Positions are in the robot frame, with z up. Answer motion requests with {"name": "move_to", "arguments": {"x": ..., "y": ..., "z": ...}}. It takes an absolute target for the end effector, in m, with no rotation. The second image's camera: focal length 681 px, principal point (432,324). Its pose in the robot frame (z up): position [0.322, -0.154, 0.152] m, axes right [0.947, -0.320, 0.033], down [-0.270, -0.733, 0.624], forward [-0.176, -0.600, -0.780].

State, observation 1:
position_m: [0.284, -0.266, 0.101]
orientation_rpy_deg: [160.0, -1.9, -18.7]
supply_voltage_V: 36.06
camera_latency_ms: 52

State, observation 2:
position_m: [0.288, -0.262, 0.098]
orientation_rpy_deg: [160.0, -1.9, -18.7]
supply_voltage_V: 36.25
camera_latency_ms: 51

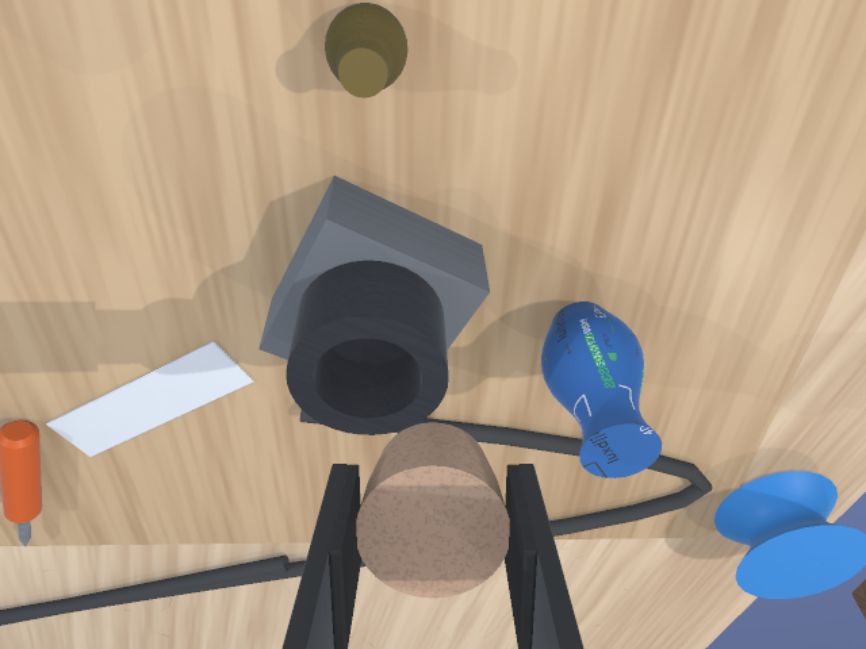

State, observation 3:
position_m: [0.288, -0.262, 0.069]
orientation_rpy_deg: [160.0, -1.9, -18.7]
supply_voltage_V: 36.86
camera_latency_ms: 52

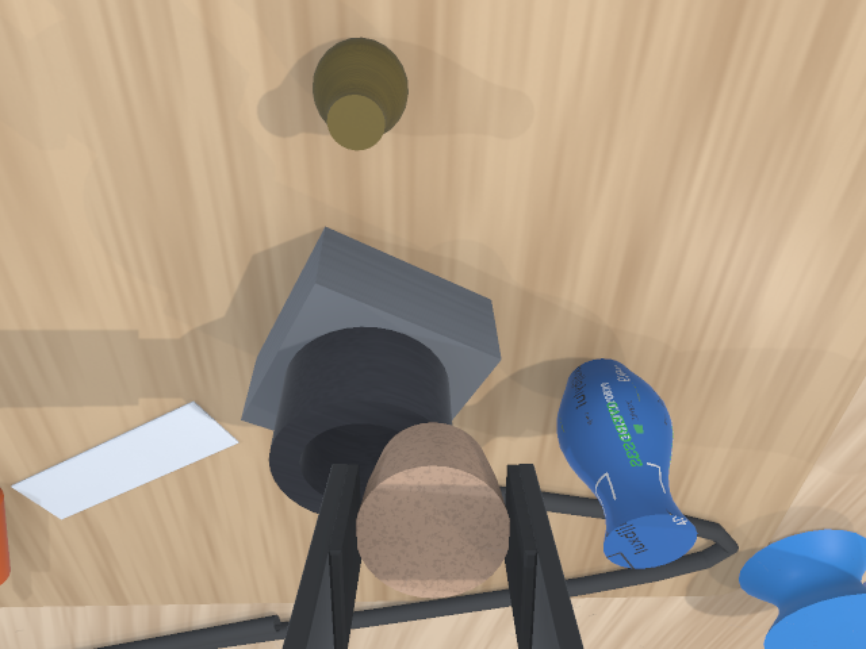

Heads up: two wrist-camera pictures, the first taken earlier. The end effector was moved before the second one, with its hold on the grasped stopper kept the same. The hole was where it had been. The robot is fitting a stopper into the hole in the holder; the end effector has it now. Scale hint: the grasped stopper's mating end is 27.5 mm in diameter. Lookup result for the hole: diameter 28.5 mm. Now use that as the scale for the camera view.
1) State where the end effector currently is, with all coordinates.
[0.288, -0.262, 0.069]
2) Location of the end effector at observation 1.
[0.284, -0.266, 0.101]
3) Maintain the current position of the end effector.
{"name": "move_to", "arguments": {"x": 0.288, "y": -0.262, "z": 0.069}}
